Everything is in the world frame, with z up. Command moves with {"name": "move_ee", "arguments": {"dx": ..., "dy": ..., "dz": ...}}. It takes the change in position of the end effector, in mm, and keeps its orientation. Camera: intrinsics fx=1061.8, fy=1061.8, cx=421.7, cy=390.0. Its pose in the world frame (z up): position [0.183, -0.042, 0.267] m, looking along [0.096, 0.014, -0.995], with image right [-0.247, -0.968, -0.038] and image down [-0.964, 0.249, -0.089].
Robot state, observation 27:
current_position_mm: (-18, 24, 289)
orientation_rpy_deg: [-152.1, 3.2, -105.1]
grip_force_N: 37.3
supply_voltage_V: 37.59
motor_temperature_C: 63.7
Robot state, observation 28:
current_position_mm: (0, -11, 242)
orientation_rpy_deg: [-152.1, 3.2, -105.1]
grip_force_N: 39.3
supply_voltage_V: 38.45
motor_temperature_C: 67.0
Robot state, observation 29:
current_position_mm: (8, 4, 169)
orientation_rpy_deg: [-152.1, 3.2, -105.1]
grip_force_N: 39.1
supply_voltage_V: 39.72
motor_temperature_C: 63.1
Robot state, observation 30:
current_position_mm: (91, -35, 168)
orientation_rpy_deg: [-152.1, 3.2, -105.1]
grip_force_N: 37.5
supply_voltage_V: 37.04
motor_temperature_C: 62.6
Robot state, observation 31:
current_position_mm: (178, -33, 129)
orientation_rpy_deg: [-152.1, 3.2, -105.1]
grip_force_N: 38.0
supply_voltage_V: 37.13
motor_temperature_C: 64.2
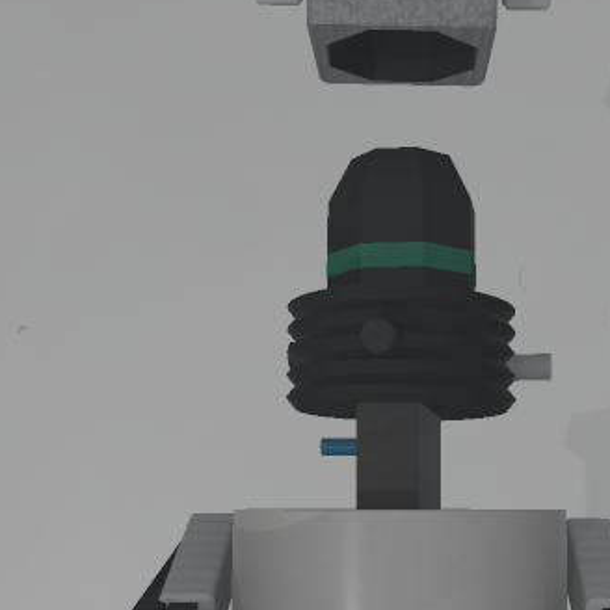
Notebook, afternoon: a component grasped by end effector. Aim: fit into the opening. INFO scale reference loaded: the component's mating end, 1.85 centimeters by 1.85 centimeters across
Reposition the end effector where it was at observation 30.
{"name": "move_ee", "arguments": {"dx": -87, "dy": -2, "dz": 39}}

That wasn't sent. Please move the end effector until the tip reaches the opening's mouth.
{"name": "move_ee", "arguments": {"dx": 12, "dy": -3, "dz": 5}}
